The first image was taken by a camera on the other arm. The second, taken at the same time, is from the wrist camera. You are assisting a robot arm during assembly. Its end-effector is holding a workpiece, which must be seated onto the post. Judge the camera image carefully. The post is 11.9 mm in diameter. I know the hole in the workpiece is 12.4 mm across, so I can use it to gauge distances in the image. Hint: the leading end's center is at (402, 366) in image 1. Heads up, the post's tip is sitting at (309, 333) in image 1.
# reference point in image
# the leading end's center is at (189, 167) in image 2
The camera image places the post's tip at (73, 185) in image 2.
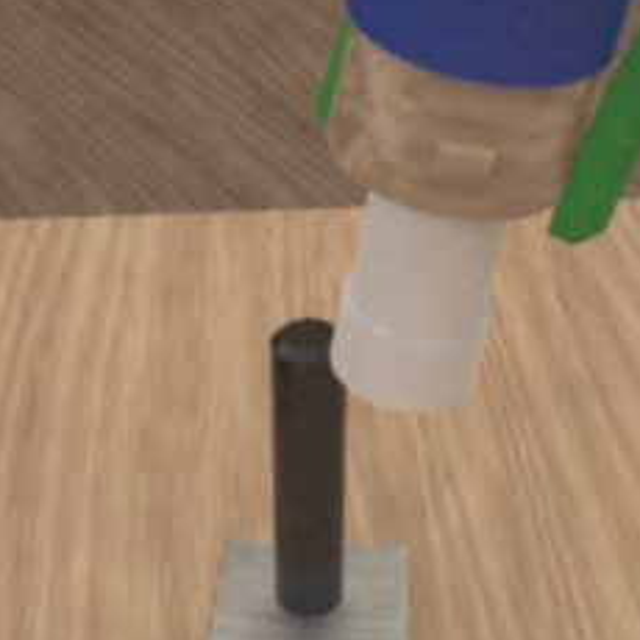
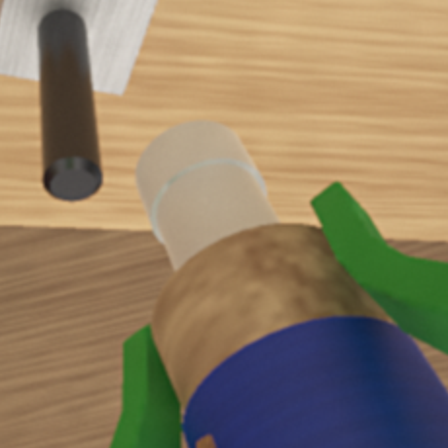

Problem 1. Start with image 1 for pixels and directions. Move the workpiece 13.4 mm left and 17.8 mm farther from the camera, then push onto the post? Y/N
No. Tilt the workpiece's tail end 8 degrees left and 5 degrees farther from the camera, pivoting on its leading end. Then make that move, and slide it straight on.
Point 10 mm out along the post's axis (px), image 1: (308, 274)
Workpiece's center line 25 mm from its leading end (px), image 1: (437, 212)
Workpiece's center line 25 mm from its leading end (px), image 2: (234, 262)
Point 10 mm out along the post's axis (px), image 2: (76, 224)
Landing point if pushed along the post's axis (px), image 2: (184, 144)
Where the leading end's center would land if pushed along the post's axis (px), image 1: (400, 403)
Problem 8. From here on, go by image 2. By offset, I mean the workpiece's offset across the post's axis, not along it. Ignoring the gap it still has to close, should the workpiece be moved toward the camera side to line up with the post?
No
